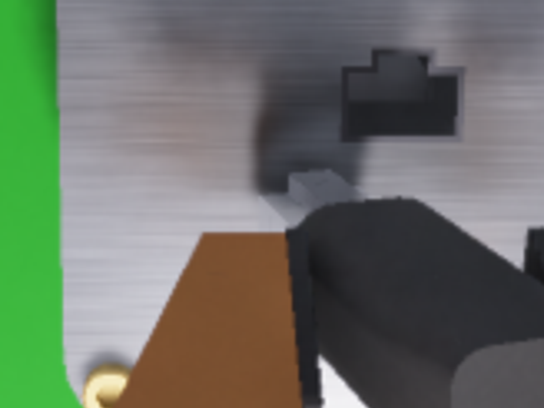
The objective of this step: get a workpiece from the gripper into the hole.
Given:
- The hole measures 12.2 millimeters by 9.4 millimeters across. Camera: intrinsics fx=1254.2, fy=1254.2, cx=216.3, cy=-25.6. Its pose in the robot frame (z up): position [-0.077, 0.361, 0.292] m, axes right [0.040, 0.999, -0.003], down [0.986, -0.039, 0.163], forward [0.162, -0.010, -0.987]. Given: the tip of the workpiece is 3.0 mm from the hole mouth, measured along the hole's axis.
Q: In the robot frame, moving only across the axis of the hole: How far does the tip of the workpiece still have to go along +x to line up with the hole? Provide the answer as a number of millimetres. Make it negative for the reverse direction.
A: -12
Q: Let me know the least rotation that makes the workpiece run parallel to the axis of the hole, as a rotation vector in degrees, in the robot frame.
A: [17, 0, 0]
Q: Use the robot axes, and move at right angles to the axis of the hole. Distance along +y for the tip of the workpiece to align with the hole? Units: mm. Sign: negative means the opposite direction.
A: 11
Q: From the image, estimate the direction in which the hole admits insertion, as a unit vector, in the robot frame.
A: [0.00, 0.00, -1.00]
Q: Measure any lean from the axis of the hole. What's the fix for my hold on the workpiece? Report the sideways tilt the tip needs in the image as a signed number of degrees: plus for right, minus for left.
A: 17°
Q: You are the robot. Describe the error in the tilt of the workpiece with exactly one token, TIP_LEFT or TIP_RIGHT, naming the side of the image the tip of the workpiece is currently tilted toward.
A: TIP_LEFT
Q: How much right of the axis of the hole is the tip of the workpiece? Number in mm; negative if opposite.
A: -14
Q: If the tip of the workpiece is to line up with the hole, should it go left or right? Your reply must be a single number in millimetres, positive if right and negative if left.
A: 14
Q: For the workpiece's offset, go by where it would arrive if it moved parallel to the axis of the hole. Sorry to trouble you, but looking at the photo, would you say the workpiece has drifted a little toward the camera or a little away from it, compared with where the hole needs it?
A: away
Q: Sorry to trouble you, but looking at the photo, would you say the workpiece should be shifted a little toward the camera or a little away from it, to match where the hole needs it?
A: toward
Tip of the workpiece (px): [308, 218]
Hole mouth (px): [402, 104]
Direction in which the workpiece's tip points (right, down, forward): [-0.29, -0.14, 0.95]
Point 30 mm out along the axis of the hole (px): [451, 195]
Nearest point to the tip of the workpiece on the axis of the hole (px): [406, 112]
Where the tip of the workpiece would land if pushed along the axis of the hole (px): [306, 209]
